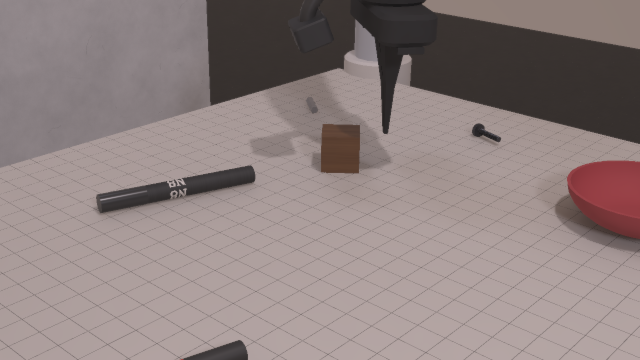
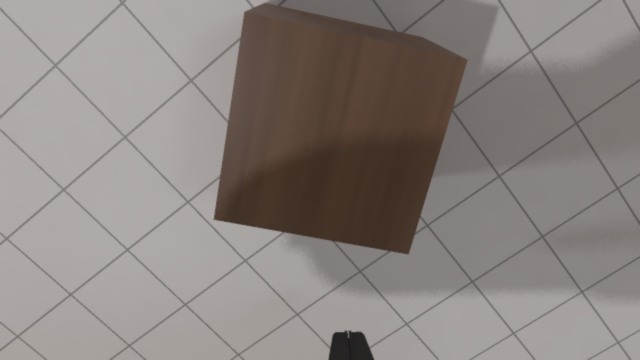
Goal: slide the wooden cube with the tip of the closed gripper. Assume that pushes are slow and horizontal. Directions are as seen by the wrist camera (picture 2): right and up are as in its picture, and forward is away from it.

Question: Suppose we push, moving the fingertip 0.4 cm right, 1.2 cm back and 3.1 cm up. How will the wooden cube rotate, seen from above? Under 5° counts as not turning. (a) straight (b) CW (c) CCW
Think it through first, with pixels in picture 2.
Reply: The push goes from [347, 338] to [374, 190].
In picture 2, it goes mostly up.
The center of mass is at [330, 117]. Projected to the push's height, it's at [332, 134].
The push's line passes right of the center of mass.
Pushing up, right of the center of mass, turns it counterclockwise.
Answer: c
